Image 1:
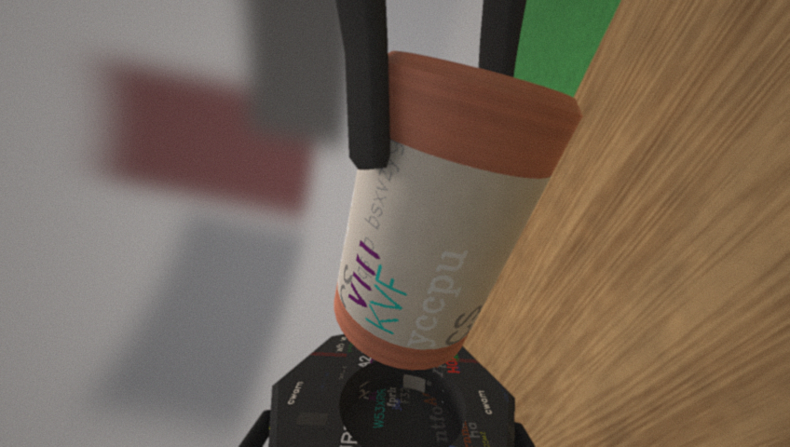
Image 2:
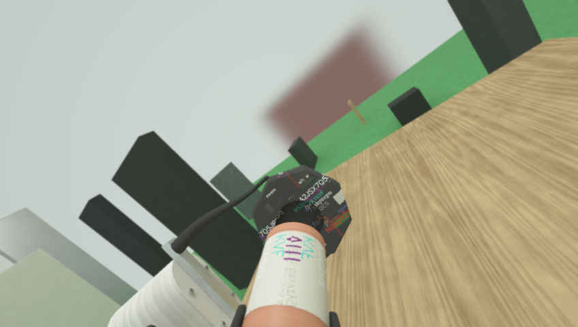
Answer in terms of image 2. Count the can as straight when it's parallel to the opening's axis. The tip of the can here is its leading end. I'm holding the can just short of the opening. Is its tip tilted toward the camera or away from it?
Toward the camera.

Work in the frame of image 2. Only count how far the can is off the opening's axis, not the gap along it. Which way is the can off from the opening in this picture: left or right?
left

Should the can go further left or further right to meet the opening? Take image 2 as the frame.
right

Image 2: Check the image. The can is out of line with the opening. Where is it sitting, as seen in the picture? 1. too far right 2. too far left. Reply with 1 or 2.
2

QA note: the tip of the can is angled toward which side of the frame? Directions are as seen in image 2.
Right

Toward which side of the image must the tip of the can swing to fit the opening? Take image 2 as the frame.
Left
